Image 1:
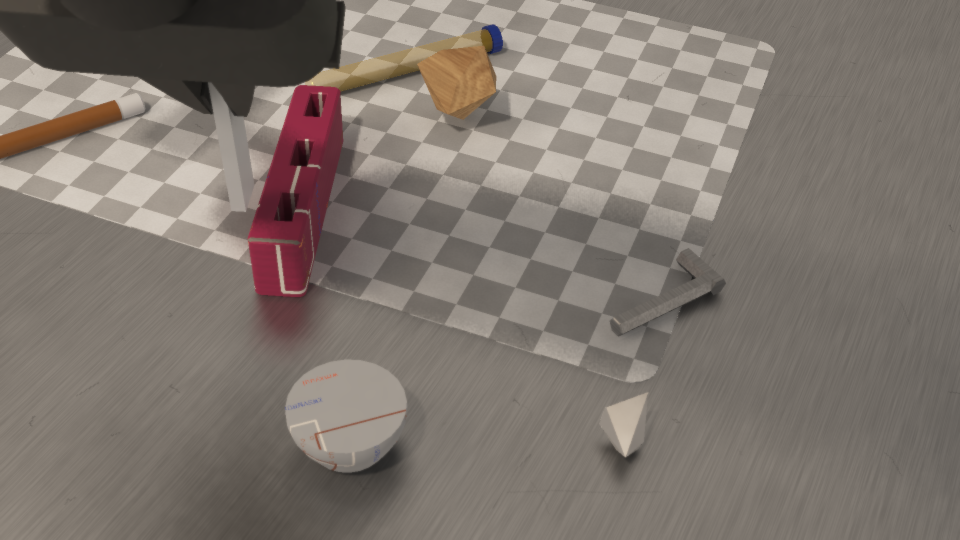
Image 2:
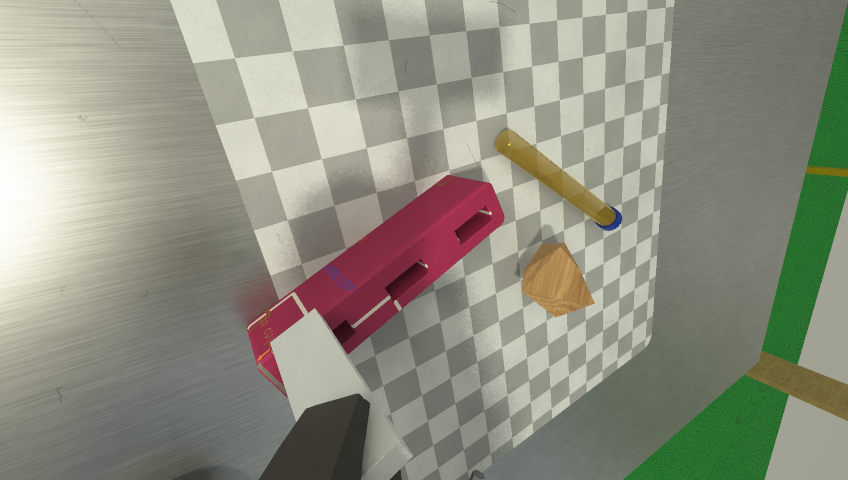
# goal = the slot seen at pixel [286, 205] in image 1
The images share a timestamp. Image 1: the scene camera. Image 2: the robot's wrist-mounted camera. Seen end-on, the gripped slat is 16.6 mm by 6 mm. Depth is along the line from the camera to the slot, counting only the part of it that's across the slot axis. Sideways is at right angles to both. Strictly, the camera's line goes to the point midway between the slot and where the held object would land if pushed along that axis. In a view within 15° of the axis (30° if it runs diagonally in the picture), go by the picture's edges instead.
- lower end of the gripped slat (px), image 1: (243, 198)
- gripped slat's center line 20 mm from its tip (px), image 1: (236, 159)
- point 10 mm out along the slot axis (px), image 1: (284, 187)
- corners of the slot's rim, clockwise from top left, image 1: (281, 191), (299, 192), (291, 220), (273, 219)
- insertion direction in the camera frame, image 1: [-0.04, 0.72, 0.69]
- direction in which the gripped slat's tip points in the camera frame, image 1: [-0.02, 0.72, 0.70]
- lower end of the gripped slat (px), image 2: (298, 330)
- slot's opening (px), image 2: (331, 343)
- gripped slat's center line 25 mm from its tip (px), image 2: (318, 372)
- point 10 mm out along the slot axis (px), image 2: (340, 357)
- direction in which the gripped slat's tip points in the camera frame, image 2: [-0.50, -0.24, 0.83]
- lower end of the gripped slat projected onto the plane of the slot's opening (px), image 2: (293, 322)
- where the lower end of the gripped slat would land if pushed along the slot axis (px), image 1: (244, 210)
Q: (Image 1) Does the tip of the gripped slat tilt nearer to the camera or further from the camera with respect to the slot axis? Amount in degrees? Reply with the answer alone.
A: 1° further
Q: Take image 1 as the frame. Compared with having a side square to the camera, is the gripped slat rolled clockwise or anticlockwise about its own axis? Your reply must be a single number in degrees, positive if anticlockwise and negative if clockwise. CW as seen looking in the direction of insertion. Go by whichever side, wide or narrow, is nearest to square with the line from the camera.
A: -18
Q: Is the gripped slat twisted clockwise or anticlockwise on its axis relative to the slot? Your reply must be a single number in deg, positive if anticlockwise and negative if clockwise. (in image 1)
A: 0
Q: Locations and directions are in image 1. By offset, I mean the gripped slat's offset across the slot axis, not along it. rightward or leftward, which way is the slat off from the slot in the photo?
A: leftward
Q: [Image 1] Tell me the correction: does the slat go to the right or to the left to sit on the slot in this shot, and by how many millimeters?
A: To the right, 17 millimeters
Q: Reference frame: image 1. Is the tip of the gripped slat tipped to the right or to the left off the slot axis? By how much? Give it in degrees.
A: 1° right
